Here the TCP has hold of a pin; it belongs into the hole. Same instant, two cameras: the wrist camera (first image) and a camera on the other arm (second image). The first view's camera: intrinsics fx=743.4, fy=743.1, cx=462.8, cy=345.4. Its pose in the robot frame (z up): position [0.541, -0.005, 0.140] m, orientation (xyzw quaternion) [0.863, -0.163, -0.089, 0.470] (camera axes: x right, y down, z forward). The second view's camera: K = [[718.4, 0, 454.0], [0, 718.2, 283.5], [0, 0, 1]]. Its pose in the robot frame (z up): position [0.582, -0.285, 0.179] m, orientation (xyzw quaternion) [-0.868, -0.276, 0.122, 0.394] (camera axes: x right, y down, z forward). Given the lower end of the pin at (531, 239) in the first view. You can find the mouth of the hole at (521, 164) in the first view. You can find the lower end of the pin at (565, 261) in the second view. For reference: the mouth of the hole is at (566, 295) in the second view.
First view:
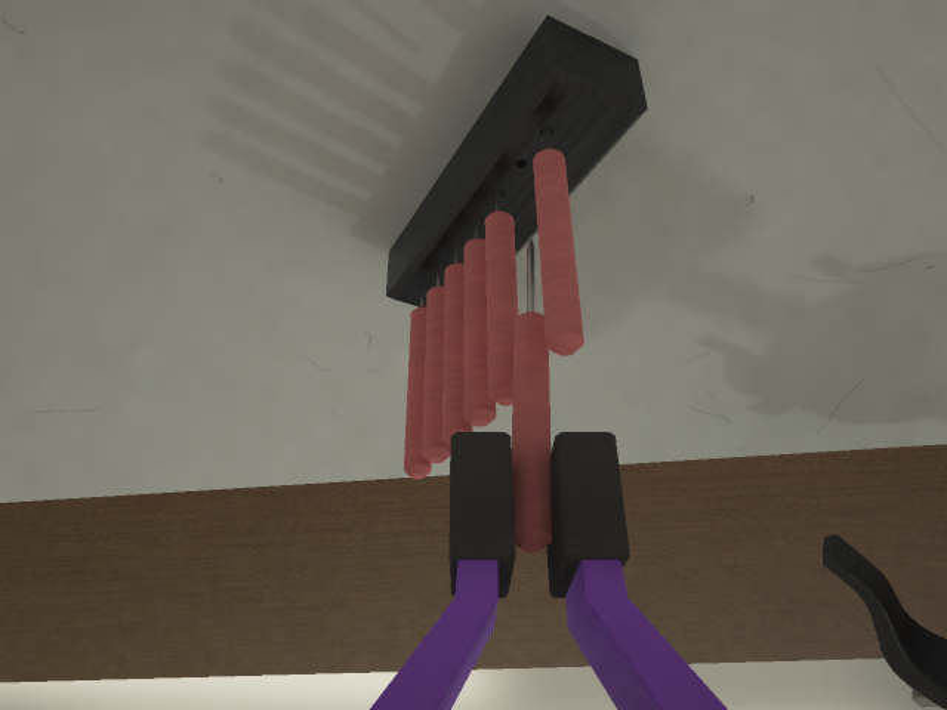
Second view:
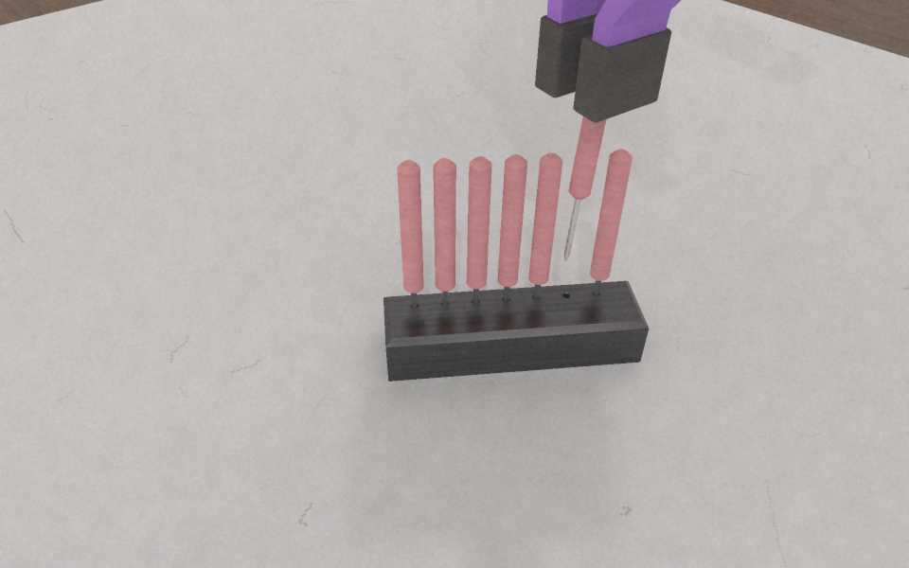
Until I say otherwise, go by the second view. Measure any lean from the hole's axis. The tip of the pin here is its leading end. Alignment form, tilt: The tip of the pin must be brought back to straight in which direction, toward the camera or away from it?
The tip must be brought back 8.1° away from the camera.
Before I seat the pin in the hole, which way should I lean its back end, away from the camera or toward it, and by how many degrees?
Toward the camera, by 8.1 degrees.
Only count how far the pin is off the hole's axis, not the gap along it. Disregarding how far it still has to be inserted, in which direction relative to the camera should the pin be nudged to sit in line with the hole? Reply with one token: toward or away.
away
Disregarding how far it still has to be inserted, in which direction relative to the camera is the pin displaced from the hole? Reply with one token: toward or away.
toward
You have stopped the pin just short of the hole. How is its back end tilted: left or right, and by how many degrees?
Right, 3.1°
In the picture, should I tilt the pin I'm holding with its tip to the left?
No
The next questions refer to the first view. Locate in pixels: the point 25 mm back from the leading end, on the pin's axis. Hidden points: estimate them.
(531, 327)
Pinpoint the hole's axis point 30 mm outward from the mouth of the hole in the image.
(527, 272)
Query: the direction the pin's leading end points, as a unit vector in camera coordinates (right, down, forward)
[0.06, -0.76, 0.65]
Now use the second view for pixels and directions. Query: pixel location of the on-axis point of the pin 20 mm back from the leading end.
(576, 204)
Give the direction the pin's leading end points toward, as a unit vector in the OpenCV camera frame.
[-0.09, 0.83, 0.56]
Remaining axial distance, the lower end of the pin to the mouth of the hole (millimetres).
17.8 mm
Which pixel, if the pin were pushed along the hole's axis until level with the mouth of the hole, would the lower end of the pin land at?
(559, 303)
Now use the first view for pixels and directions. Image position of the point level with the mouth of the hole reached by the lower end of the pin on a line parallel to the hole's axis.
(527, 179)
